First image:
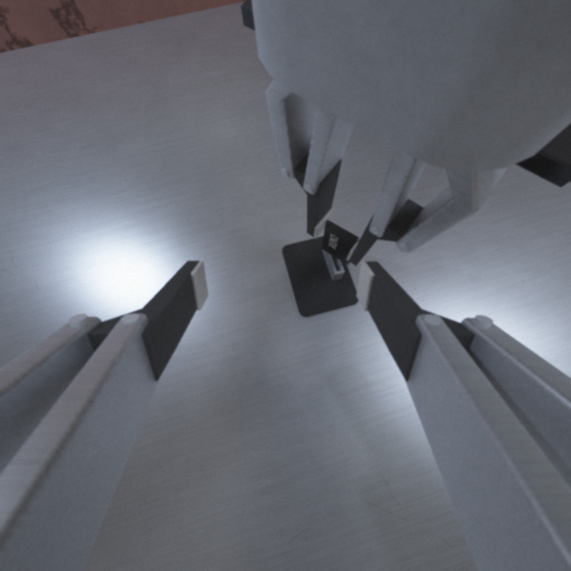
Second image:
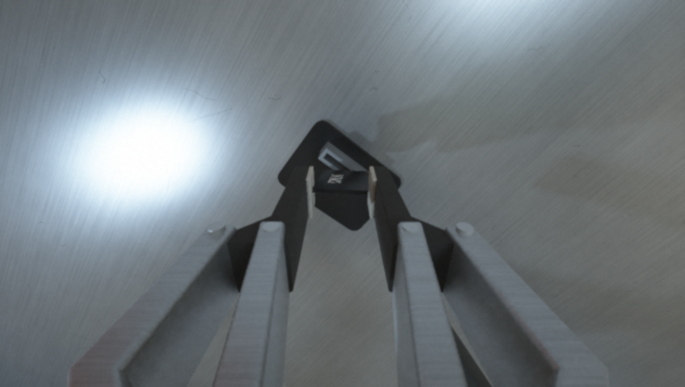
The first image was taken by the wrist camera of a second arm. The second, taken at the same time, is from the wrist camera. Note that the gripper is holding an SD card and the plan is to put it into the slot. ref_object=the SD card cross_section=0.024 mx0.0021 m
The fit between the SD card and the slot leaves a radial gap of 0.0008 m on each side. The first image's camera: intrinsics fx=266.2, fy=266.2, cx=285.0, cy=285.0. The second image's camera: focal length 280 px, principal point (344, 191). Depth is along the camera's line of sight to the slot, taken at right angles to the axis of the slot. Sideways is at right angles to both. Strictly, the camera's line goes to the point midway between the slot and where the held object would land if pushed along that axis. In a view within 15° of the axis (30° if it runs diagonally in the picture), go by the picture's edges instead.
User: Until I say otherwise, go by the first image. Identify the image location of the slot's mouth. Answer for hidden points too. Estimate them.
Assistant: (333, 255)
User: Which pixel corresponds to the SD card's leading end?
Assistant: (335, 256)
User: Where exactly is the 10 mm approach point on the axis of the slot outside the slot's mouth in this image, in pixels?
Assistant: (335, 250)
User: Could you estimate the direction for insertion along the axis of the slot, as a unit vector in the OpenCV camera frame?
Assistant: [0.03, 0.32, 0.95]
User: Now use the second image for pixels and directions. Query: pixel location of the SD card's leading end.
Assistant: (346, 172)
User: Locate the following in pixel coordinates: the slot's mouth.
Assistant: (344, 169)
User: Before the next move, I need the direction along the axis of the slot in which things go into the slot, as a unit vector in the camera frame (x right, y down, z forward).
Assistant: [0.01, -0.43, 0.90]
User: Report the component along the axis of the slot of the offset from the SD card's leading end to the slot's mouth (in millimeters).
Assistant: 2.6 mm
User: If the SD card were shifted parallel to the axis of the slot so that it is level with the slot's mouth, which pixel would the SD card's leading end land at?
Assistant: (346, 170)
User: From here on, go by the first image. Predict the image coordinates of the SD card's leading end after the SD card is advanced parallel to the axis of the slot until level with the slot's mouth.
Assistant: (334, 257)
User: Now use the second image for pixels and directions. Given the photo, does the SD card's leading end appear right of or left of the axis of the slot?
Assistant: Right
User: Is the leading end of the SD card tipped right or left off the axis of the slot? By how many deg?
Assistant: Right, 5.4°
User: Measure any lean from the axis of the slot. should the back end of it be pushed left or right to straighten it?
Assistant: right
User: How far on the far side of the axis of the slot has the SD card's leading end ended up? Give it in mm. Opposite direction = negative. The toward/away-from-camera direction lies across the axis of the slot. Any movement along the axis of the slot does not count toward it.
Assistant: 0.6
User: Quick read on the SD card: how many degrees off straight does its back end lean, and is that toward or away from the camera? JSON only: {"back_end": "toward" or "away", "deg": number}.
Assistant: {"back_end": "toward", "deg": 5.9}
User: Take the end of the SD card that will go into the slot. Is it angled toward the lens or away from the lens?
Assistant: Away from the lens
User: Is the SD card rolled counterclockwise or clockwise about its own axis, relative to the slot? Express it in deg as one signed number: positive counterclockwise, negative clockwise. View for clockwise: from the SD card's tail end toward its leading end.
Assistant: 37.4
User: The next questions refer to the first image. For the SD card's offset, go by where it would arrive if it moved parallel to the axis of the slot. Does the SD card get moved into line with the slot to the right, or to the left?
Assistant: left
